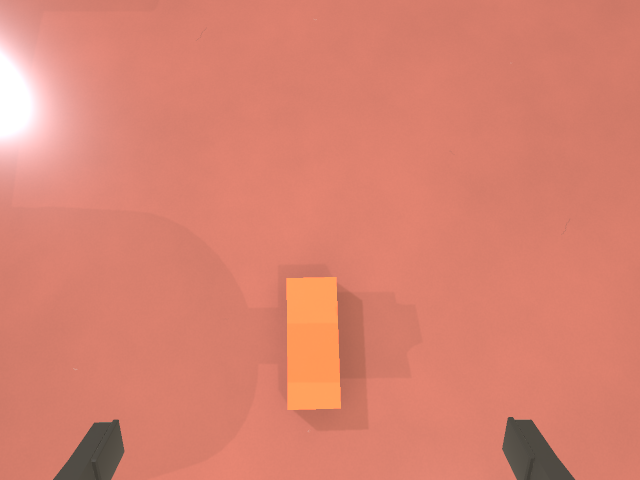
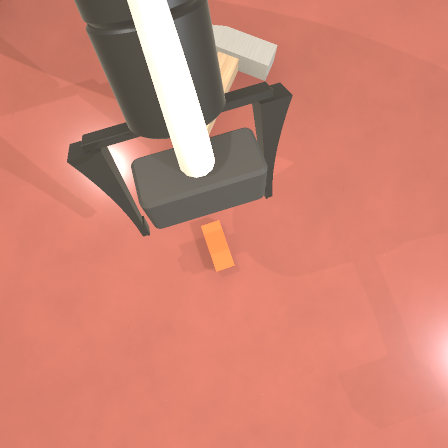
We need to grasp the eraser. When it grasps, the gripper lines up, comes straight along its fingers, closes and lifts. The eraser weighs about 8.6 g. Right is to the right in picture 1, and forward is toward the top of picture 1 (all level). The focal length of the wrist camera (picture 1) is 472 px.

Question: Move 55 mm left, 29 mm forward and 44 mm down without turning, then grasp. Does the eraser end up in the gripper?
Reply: No
